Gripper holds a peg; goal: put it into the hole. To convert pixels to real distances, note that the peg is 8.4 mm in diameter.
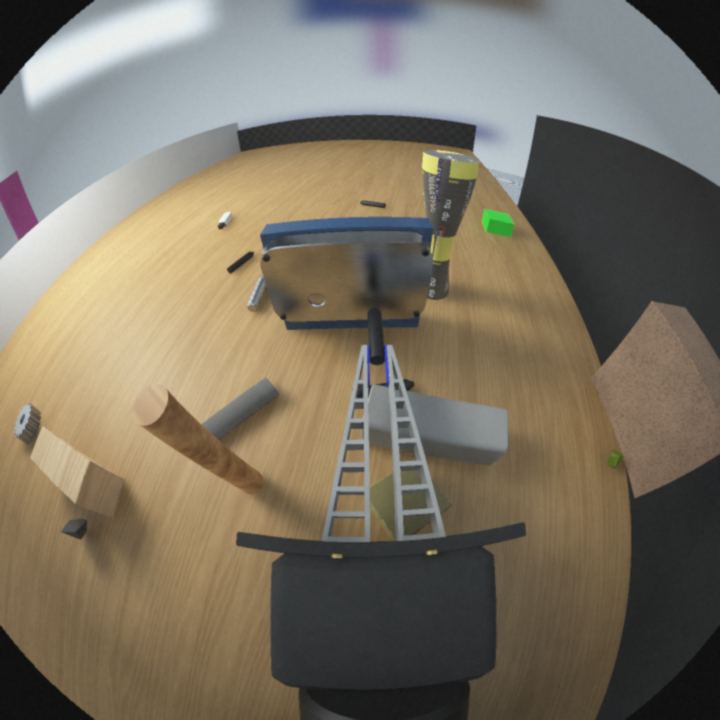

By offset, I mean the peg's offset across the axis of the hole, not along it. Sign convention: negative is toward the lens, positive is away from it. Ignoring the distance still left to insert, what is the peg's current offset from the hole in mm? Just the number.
-3.2
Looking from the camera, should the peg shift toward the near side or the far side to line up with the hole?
Far side
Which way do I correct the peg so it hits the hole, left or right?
left
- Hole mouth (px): (316, 299)
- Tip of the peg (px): (374, 307)
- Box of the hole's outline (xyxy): [308, 293, 324, 305]
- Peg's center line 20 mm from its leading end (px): (375, 331)
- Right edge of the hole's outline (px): (324, 300)
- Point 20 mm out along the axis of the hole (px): (313, 321)
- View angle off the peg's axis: 42 deg
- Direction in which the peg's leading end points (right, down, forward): [-0.01, -0.79, 0.61]
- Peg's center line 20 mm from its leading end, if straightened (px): (375, 331)
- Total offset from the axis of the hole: 36.6 mm
